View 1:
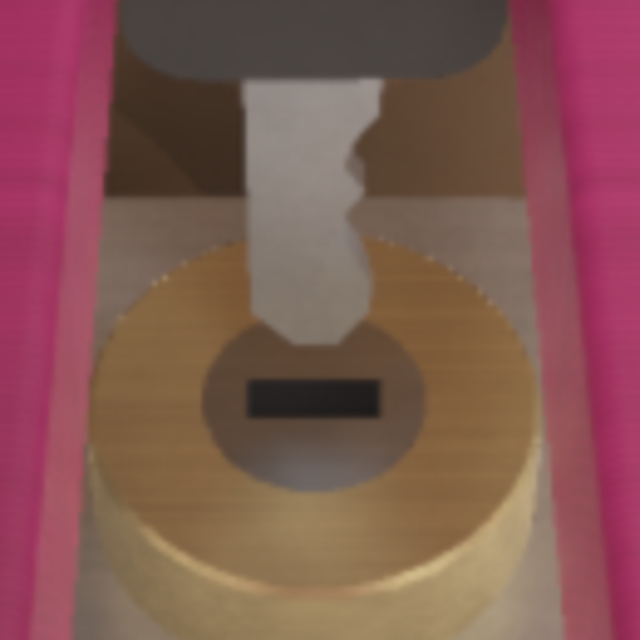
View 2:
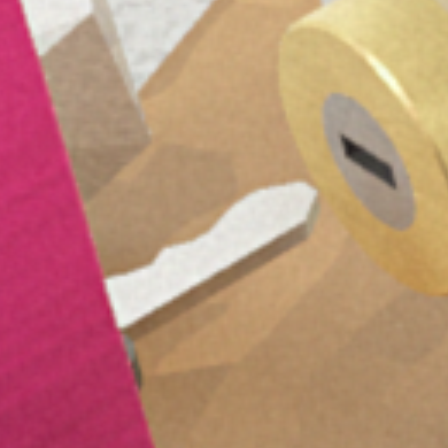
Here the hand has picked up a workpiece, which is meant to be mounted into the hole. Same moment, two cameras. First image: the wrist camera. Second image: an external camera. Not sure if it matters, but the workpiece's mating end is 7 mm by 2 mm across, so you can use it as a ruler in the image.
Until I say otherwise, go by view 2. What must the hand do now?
It's lined up and straight, so guide it straight in.
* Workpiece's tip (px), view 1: [314, 331]
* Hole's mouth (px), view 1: [314, 399]
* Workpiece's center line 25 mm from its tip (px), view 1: [313, 13]
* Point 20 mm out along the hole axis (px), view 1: [315, 164]
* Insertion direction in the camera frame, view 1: [0.00, 0.73, 0.68]
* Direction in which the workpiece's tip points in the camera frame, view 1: [0.01, 0.73, 0.68]
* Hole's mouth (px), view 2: [368, 161]
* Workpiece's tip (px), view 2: [311, 196]
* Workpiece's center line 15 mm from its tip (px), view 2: [163, 283]
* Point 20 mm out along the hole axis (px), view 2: [172, 275]
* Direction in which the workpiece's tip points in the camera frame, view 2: [0.74, -0.45, 0.49]
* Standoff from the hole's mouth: 6.0 mm
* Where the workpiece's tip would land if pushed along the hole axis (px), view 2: [369, 162]
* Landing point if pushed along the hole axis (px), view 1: [314, 397]
